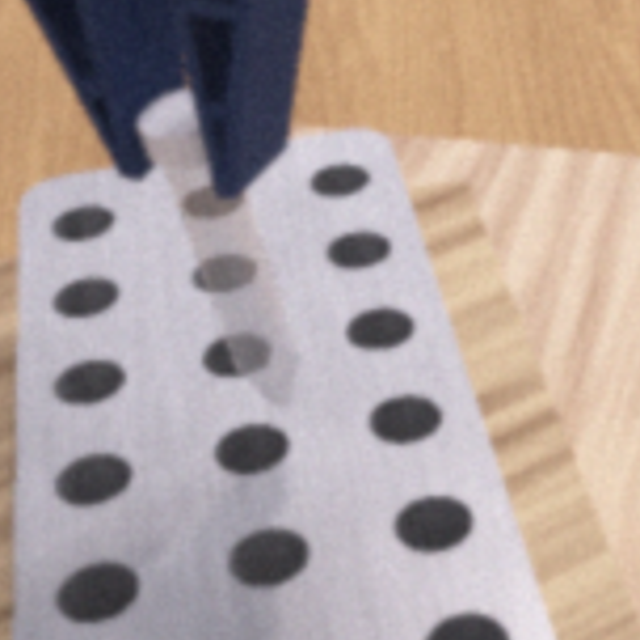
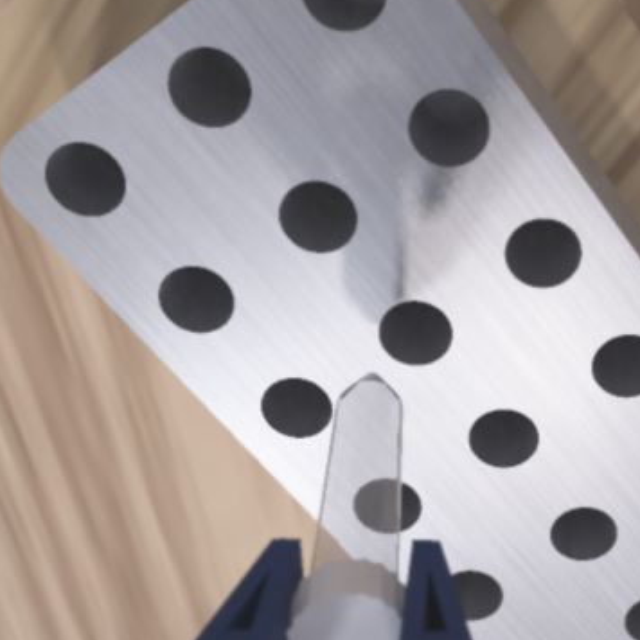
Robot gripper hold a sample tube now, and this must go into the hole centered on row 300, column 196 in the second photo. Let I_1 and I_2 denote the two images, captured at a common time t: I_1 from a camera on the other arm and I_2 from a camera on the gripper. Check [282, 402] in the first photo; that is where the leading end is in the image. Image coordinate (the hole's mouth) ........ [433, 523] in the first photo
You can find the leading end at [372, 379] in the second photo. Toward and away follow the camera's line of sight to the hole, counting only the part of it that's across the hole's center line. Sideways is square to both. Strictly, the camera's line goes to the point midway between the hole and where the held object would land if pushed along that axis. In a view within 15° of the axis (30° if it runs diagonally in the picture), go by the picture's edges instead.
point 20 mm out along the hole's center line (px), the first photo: [420, 425]
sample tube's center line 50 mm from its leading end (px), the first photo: [187, 125]
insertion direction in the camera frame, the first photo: [0.04, 0.73, 0.68]
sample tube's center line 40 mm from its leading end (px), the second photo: [355, 559]
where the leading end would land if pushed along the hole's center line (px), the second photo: [379, 347]
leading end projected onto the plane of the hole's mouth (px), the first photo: [292, 446]
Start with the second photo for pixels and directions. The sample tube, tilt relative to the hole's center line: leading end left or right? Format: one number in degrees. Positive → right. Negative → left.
-3.5
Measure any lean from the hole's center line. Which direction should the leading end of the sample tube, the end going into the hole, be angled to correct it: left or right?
right
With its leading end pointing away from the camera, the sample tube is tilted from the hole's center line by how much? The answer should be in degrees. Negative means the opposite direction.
4.4
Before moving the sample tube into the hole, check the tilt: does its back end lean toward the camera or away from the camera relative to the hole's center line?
toward
